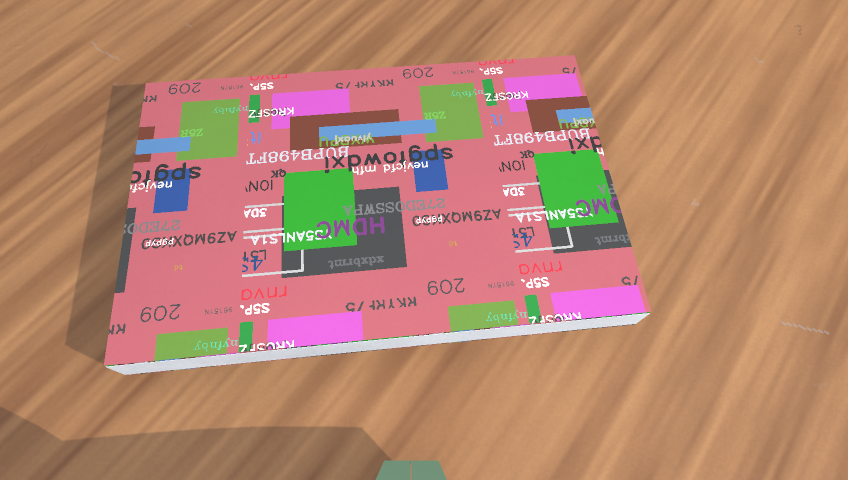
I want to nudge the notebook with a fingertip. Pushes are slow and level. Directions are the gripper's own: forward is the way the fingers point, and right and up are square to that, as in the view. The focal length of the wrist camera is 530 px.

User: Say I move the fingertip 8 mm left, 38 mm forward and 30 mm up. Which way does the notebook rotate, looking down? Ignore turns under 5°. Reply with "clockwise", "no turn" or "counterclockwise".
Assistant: no turn

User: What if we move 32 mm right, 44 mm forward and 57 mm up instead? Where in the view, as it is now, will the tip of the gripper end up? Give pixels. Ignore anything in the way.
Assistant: [540, 167]
